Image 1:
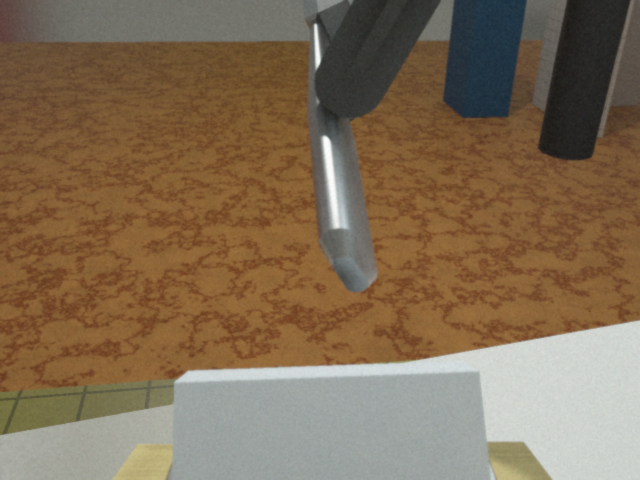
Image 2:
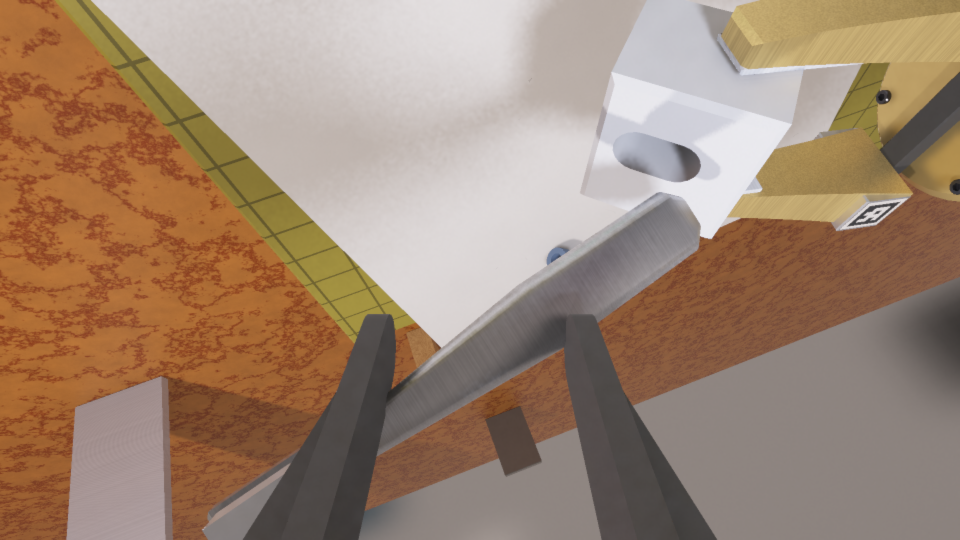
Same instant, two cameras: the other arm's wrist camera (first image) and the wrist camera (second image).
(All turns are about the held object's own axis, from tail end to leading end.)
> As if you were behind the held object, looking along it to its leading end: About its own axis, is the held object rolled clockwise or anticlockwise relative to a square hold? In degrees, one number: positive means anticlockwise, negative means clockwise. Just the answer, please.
-24

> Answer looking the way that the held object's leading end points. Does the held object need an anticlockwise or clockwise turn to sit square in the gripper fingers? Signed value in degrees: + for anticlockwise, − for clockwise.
24

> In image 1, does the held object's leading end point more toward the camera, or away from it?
toward

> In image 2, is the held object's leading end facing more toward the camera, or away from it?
away
